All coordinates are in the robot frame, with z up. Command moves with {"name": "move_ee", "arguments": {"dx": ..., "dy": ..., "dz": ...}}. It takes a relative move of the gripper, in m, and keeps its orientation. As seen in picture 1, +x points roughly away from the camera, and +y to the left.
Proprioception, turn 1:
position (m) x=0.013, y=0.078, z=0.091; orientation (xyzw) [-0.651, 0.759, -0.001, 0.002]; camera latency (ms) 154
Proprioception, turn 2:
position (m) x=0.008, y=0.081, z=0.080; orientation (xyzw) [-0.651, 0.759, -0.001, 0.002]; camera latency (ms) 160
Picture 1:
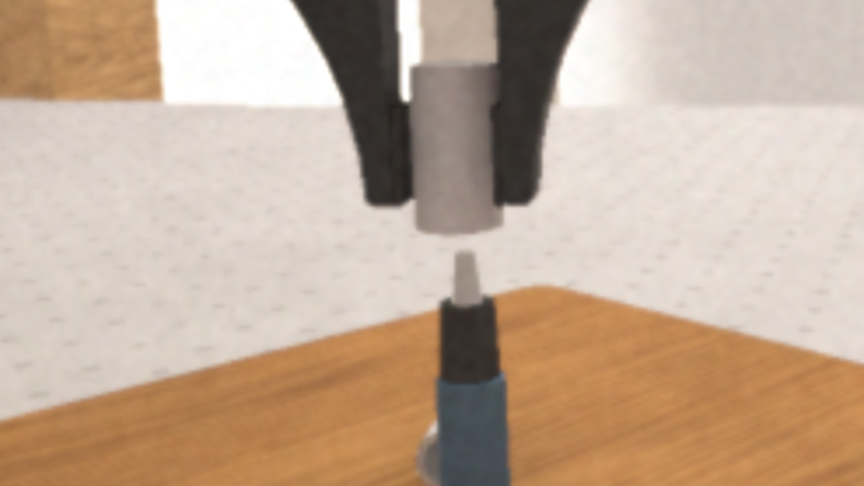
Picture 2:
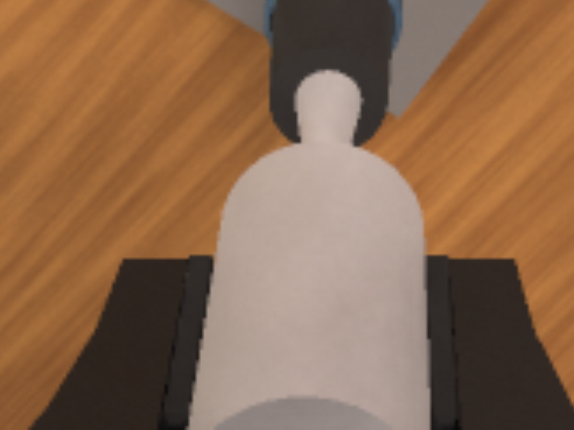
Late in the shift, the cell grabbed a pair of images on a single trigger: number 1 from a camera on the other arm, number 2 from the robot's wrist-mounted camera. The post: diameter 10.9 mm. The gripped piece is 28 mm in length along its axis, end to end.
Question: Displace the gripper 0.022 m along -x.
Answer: {"name": "move_ee", "arguments": {"dx": -0.022, "dy": 0.000, "dz": 0.000}}

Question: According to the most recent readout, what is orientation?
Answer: [-0.651, 0.759, -0.001, 0.002]

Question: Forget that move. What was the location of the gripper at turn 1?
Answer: x=0.013, y=0.078, z=0.091
